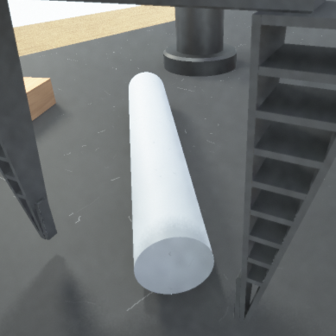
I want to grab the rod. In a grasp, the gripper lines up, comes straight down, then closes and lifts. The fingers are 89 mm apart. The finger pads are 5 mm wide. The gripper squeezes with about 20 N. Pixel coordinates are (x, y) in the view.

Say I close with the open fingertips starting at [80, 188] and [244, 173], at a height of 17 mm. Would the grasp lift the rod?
Yes.
